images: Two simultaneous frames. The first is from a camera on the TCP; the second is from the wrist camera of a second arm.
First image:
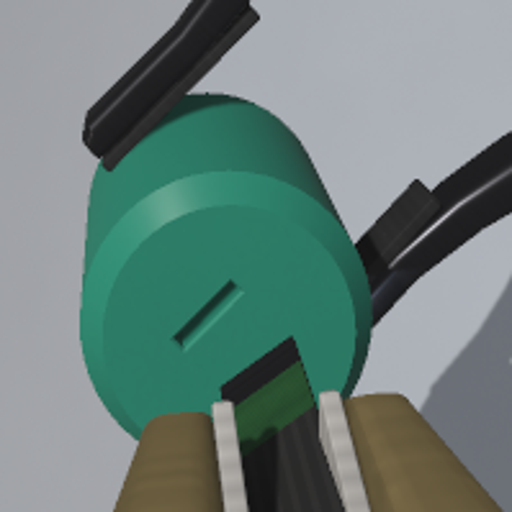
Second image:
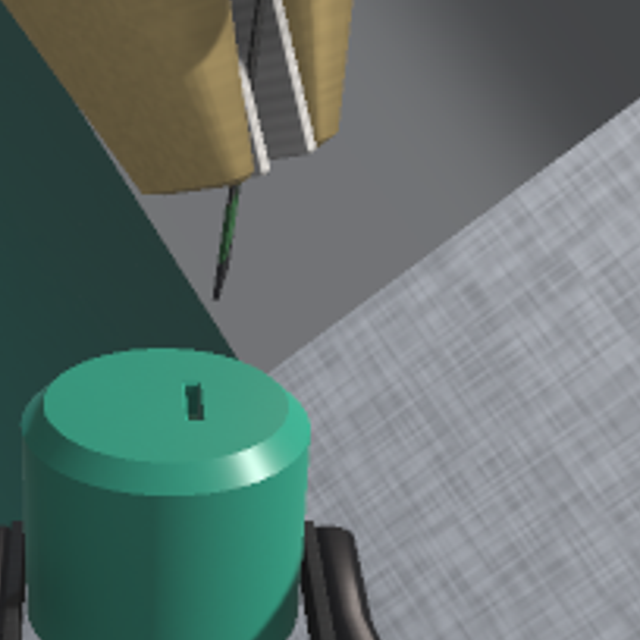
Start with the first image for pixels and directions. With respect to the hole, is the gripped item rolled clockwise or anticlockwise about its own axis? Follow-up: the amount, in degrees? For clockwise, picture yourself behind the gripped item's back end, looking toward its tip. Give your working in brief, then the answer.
Across its tip, its midline runs from (221,389) to (293,338)
Matched to the hole, that would run from (227,397) to (288,331)
So it's rolled about 11° clockwise
So: clockwise, 11°

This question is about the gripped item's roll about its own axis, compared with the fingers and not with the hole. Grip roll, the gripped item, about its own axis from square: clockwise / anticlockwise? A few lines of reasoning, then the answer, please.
Across its tip, its midline runs from (221,389) to (293,338)
Square in the fingers, that would run from (214,367) to (300,360)
So it's rolled about 29° anticlockwise
So: anticlockwise

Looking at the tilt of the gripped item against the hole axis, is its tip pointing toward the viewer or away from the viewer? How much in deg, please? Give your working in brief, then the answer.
Tip at (257,363)
10 mm back along its center line: (275,436)
If it were straight, that would be at (278,451)
The difference has a component of 14.6 px toward the viewer
At about 13.46 px/mm, that's 14.6 / 13.46 = 1.1 mm
Its back end leans asin(1.1 / 10) = 6° that way, so its tip points away from the viewer
So: away, 6°

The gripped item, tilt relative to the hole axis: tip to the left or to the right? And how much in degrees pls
0°

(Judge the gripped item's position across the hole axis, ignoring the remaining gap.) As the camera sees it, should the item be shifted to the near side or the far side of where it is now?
the far side

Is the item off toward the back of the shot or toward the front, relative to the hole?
Toward the front
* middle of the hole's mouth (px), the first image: (207,315)
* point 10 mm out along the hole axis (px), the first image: (218,380)
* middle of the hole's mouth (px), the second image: (193,400)
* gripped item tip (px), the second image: (220,284)
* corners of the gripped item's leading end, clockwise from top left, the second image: (222,267), (228,268), (218,300), (212,299)
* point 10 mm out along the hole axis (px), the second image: (195,316)
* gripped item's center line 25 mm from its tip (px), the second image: (255,43)
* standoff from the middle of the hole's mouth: 16.3 mm
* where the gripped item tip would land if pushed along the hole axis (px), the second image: (215,426)
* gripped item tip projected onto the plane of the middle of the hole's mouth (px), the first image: (233,261)
